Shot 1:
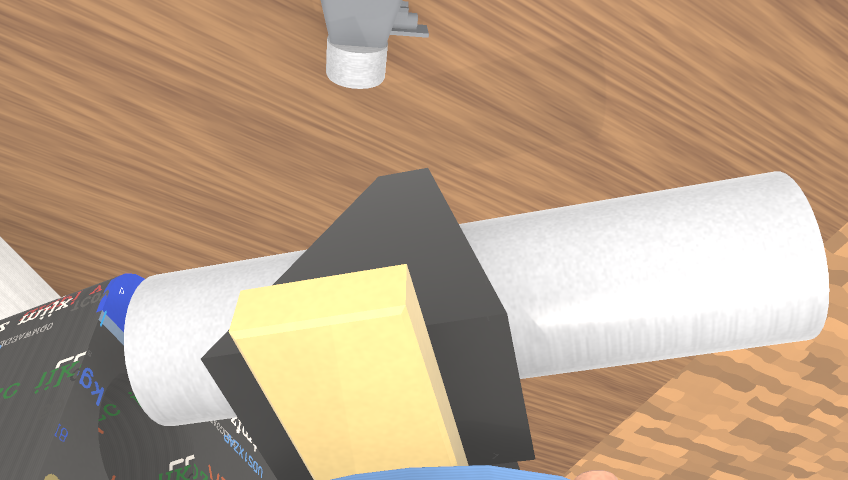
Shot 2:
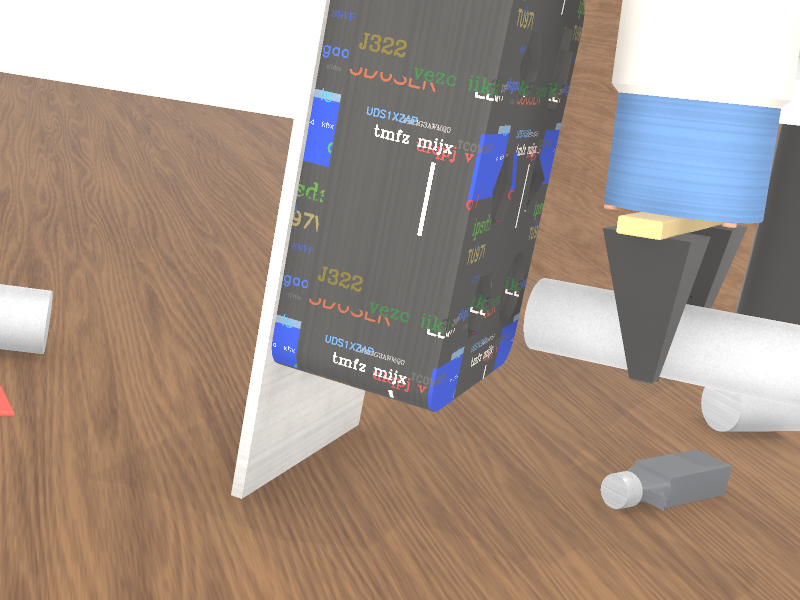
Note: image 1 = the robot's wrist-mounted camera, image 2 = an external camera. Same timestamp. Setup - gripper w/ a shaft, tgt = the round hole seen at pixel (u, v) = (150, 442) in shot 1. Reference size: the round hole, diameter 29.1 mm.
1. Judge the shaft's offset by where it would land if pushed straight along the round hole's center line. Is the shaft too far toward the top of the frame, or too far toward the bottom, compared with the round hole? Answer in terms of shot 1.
Too far toward the top
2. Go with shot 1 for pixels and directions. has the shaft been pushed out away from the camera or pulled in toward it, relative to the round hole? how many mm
pulled in toward the camera, 1.3 mm
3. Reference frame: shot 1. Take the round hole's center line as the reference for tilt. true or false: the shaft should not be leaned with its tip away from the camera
false
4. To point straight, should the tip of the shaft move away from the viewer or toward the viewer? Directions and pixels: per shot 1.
away
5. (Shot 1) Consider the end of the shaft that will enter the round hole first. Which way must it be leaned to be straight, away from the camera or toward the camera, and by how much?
Away from the camera, 2°
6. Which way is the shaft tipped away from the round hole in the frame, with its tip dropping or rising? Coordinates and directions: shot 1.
rising
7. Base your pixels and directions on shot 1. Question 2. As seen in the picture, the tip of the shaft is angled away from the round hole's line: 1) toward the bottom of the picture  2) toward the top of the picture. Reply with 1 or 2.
2
